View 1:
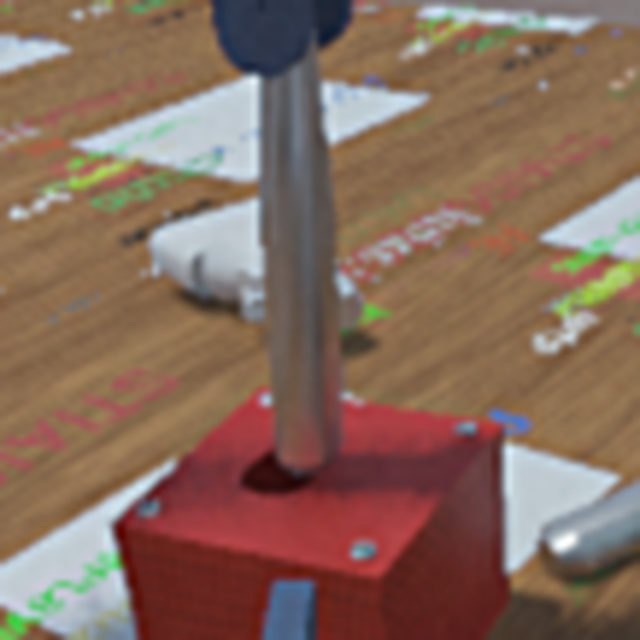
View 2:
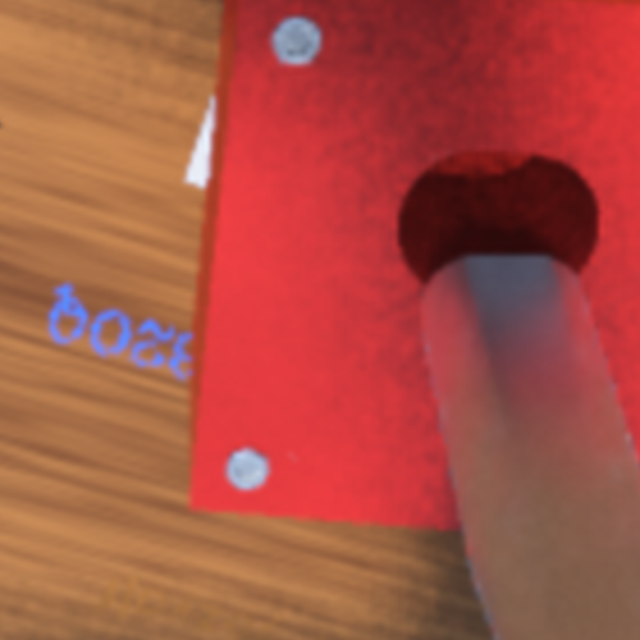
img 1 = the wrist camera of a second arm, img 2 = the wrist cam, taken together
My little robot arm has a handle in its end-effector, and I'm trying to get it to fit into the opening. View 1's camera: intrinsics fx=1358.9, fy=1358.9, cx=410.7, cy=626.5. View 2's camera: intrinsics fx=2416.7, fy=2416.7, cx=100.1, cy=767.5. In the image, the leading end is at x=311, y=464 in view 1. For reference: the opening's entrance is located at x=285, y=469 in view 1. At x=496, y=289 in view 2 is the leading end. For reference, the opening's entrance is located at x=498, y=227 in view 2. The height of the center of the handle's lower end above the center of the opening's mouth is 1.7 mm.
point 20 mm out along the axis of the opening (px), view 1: x=270, y=372
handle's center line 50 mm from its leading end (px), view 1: x=296, y=199
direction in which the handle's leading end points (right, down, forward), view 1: [0.01, 0.80, 0.60]
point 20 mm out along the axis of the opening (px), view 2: x=520, y=310
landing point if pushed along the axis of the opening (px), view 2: x=495, y=282
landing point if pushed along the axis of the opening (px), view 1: x=312, y=472
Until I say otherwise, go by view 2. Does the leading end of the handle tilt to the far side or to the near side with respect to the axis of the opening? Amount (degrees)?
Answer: near side, 4°
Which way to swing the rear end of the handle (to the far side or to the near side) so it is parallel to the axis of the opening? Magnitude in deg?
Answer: near side, 4°
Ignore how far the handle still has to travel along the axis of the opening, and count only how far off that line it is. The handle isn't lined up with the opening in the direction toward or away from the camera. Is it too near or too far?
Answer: Too far
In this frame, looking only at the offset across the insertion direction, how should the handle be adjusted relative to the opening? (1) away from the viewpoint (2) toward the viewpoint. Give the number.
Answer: 2
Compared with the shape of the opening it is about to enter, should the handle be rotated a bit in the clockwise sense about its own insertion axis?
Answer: Yes
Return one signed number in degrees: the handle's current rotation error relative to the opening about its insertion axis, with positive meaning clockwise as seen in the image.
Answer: -4
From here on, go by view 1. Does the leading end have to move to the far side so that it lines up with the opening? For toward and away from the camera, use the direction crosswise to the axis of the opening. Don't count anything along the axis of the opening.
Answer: yes
